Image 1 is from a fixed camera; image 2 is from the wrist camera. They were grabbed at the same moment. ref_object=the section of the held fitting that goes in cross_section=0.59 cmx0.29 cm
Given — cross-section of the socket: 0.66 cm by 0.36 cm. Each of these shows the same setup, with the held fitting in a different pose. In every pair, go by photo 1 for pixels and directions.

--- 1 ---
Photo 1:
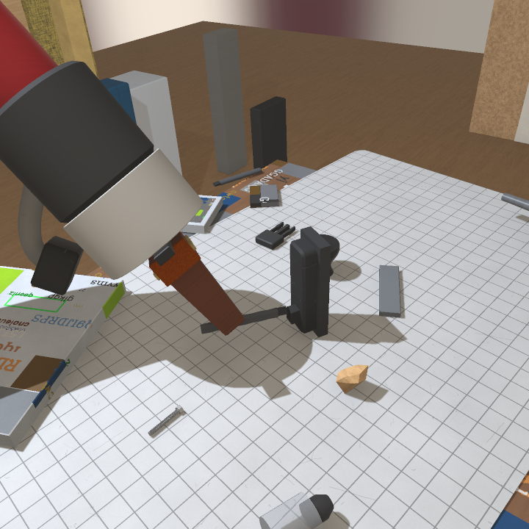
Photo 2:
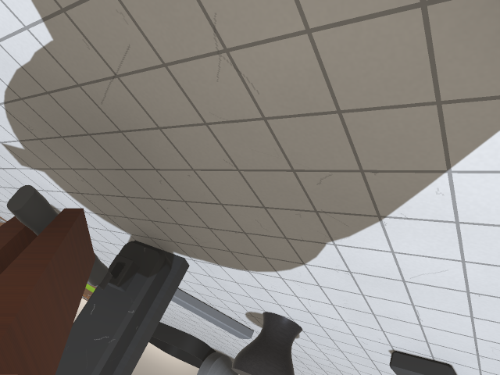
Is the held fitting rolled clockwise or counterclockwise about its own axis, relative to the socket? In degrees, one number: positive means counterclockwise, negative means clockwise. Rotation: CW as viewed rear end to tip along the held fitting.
0

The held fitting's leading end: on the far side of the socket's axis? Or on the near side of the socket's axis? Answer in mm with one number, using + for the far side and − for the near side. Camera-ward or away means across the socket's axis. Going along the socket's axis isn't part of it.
-4.4

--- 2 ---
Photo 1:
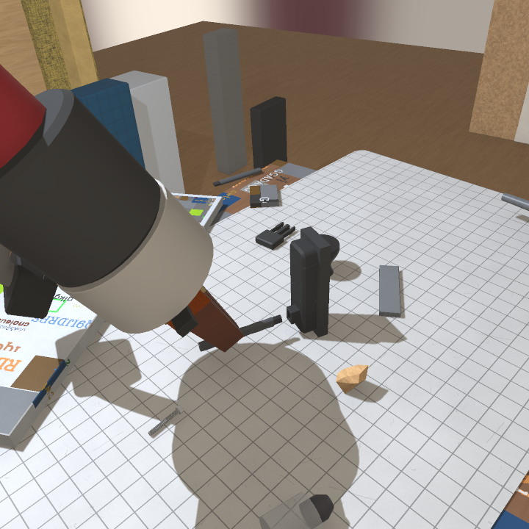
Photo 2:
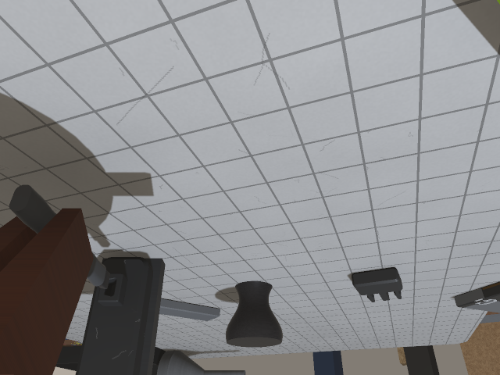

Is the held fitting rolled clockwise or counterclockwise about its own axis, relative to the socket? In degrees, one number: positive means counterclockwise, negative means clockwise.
0

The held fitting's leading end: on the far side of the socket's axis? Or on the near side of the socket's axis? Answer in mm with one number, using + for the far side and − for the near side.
0.1

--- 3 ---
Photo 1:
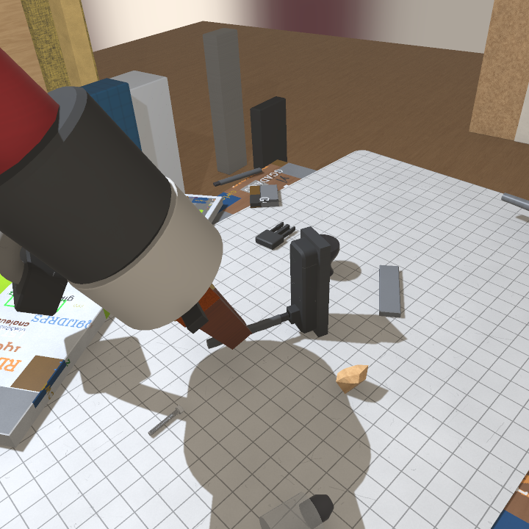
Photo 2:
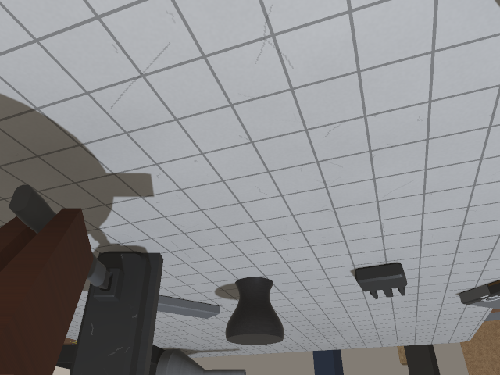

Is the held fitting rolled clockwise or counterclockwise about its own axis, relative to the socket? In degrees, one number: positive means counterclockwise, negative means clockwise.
0

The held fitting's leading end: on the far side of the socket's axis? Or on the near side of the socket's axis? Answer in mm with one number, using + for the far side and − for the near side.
-0.2

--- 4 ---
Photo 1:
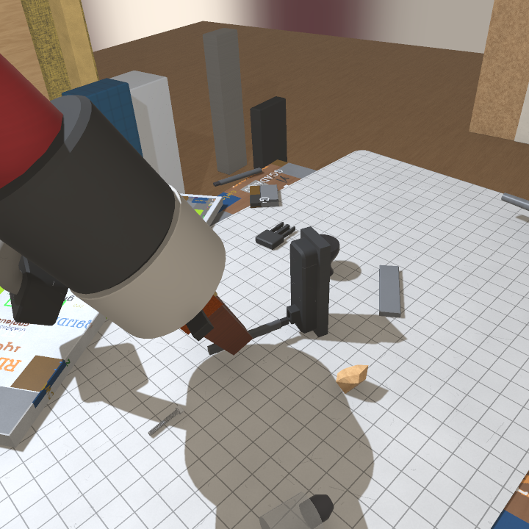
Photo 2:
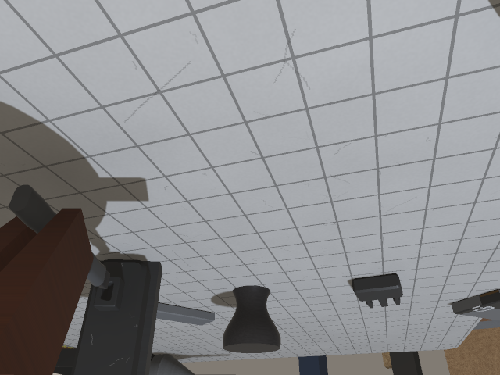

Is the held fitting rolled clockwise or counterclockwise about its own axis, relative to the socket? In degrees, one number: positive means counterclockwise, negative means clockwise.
-1

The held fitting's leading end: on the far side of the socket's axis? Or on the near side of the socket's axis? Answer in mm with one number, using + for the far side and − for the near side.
1.5
